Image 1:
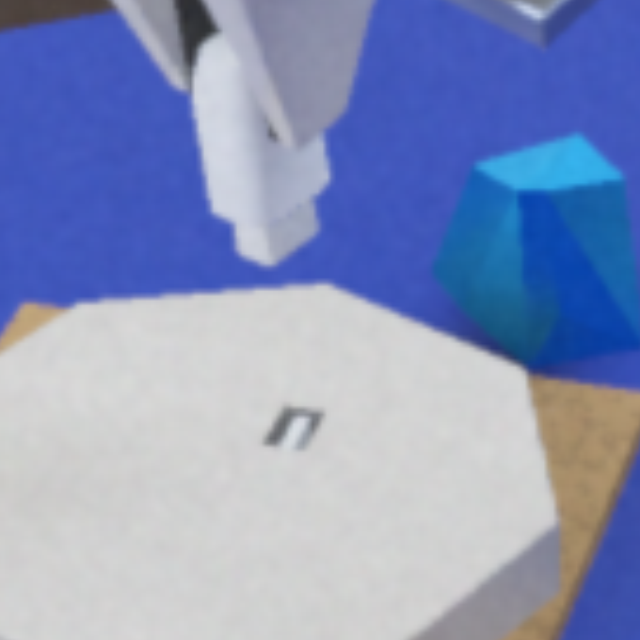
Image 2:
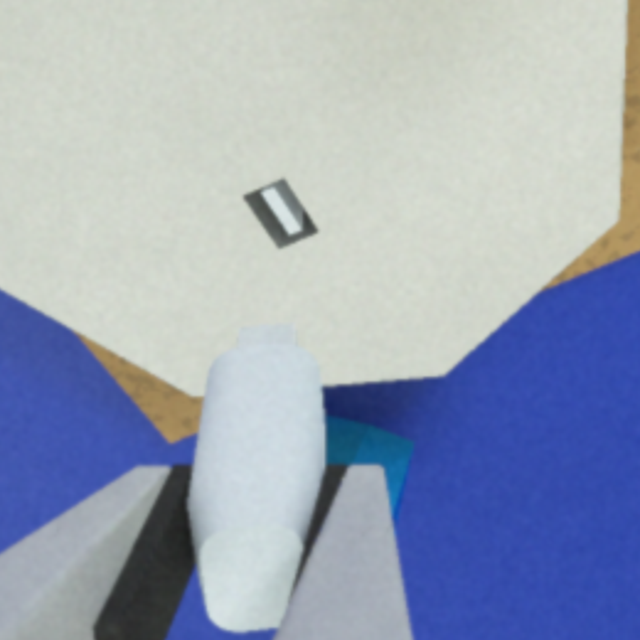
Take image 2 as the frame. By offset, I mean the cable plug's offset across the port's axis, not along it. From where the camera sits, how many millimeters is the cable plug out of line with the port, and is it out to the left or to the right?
1 mm, to the right
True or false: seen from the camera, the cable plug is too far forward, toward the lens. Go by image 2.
True
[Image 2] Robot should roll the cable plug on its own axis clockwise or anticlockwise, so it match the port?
anticlockwise
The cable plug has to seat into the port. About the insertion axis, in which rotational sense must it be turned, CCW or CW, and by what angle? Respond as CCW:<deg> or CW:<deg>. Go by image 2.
CCW:25
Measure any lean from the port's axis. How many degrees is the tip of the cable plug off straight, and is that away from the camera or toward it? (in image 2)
6°, away from the camera
